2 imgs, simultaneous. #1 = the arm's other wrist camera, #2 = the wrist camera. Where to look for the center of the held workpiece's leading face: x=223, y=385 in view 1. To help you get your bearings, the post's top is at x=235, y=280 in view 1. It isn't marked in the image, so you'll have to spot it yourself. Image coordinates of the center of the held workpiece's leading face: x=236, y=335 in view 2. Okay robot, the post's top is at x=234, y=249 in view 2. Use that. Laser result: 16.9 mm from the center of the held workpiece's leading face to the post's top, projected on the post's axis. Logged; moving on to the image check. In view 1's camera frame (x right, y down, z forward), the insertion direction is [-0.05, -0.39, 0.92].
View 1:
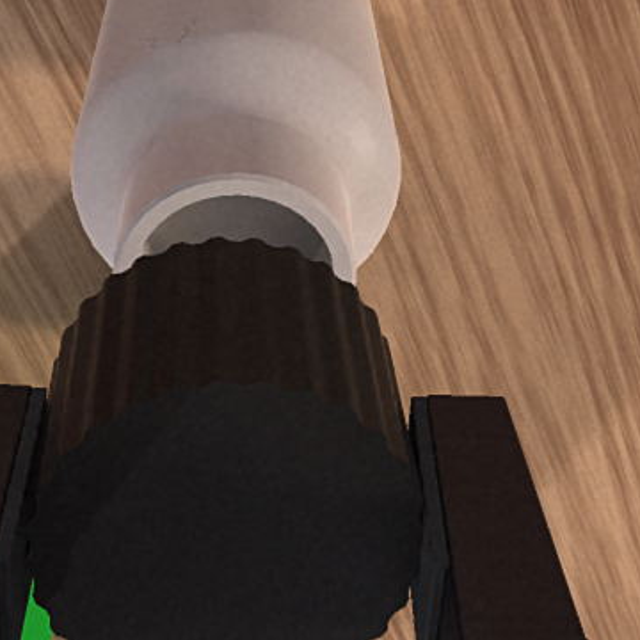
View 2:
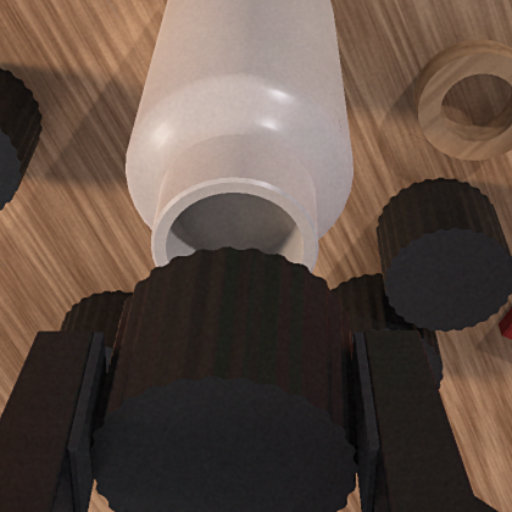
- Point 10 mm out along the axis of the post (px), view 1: x=233, y=343
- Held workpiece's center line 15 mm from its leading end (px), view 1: x=226, y=501
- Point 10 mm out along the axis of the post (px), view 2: x=231, y=295
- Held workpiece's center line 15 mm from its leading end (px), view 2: x=226, y=431
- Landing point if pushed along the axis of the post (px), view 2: x=240, y=253
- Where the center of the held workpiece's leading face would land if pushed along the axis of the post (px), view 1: x=226, y=274
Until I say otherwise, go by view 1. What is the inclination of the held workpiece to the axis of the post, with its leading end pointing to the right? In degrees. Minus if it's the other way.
-2
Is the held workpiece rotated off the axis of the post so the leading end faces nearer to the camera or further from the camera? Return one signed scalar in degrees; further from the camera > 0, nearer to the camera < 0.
3
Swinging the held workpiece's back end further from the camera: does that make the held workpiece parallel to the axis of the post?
Yes
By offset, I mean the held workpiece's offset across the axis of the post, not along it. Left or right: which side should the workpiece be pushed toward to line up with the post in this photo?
right
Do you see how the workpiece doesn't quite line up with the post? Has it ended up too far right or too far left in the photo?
It's ended up too far left.
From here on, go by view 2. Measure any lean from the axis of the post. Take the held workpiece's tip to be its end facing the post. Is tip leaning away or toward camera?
toward
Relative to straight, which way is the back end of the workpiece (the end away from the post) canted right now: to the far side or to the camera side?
Far side
